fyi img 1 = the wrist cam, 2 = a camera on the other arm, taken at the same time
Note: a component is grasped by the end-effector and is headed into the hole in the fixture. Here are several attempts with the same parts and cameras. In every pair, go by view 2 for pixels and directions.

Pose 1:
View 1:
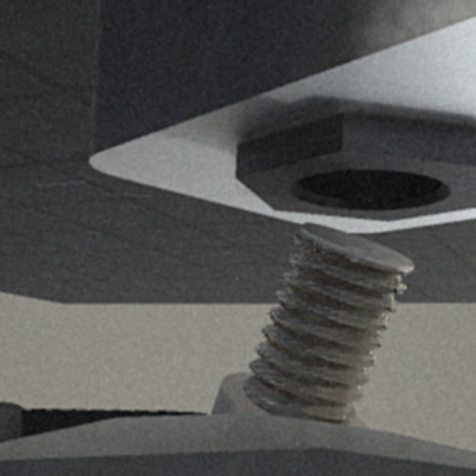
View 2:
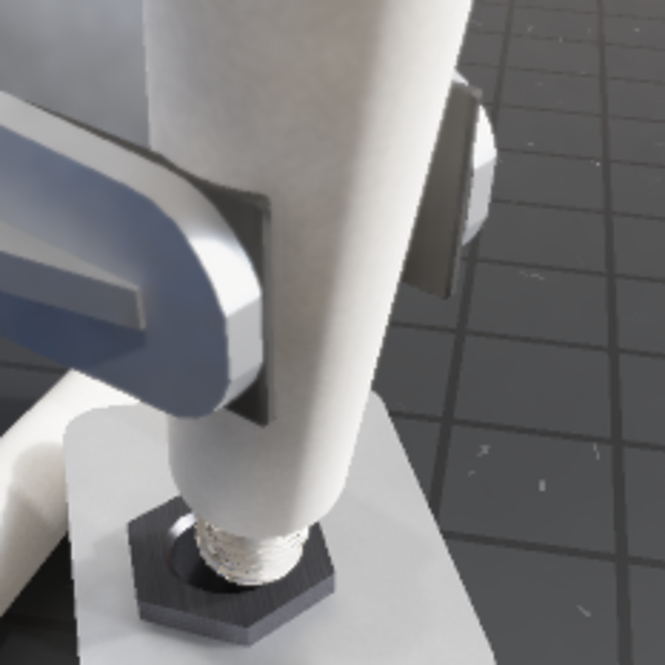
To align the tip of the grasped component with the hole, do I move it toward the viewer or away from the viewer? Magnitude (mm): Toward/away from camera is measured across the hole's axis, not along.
3.5 mm away
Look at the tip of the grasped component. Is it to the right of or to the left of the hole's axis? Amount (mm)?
3.3 mm right
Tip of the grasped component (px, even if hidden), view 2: [250, 535]
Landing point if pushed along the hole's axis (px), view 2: [252, 562]
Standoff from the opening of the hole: 5.2 mm

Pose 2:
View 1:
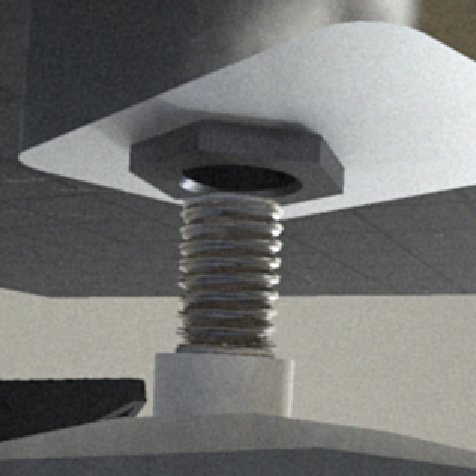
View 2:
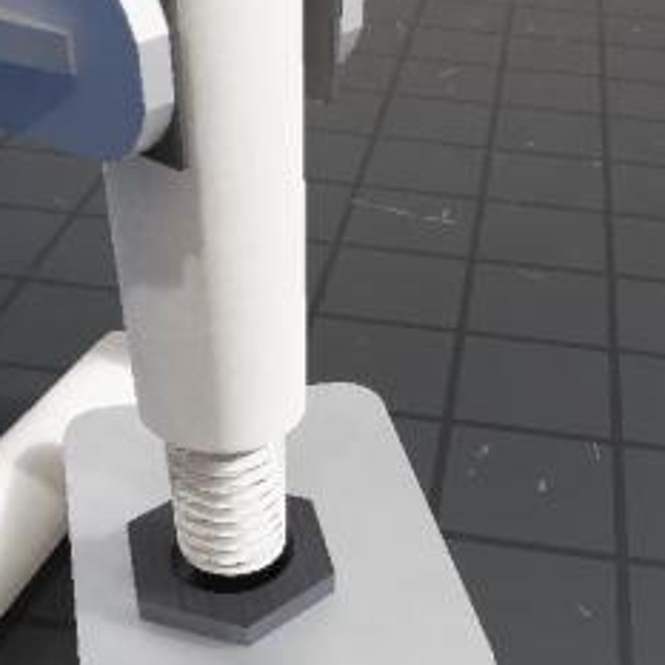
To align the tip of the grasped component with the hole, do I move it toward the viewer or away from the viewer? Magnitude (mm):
1.6 mm away
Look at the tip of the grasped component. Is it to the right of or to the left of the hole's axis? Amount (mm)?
0.5 mm right
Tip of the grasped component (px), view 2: [232, 539]
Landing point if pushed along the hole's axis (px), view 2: [233, 554]
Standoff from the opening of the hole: 2.9 mm

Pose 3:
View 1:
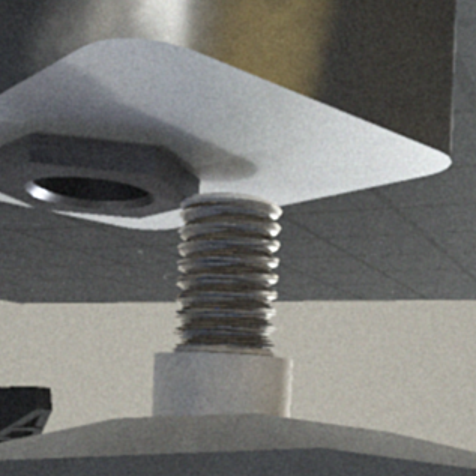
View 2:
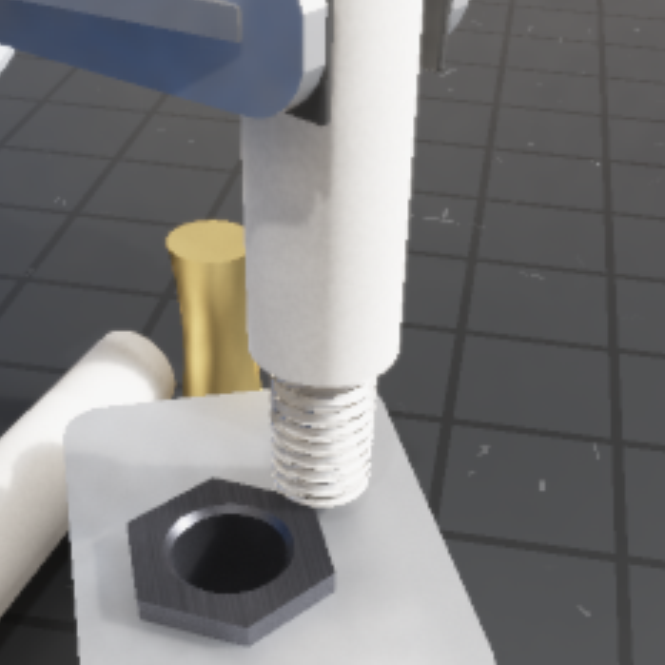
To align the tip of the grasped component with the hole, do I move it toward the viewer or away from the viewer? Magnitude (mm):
15.8 mm toward
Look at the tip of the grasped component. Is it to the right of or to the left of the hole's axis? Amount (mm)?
14.5 mm right
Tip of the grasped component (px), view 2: [321, 477]
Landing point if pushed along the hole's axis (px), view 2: [321, 478]
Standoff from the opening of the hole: 0.2 mm

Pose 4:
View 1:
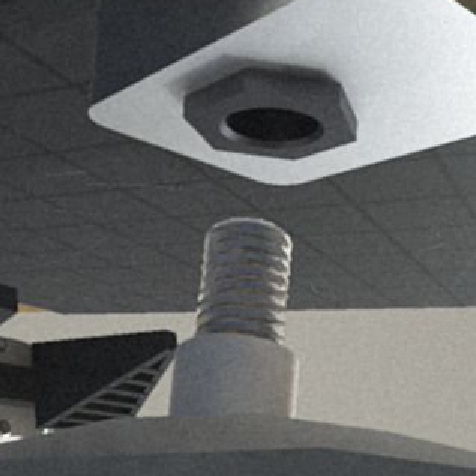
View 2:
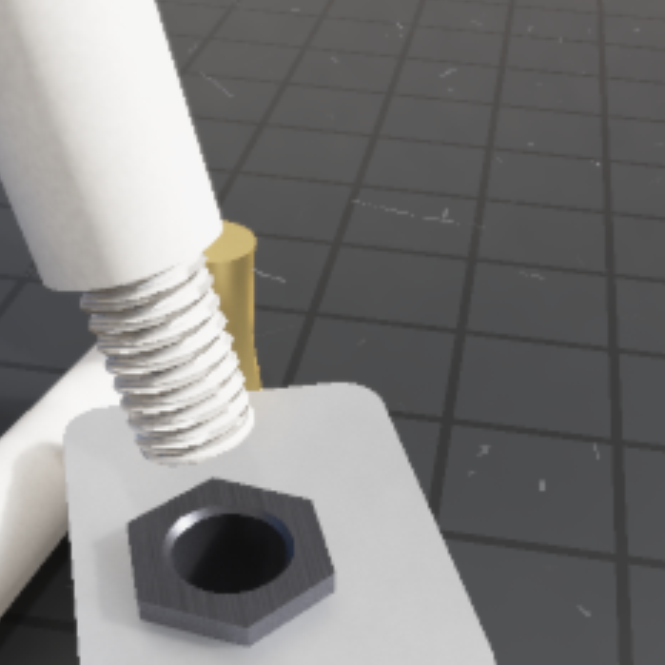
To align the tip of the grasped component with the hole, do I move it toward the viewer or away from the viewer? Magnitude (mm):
1.5 mm away
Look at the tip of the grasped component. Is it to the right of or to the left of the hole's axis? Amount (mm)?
2.9 mm left
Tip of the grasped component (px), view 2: [198, 435]
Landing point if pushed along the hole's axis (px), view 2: [210, 555]
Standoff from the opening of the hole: 21.3 mm
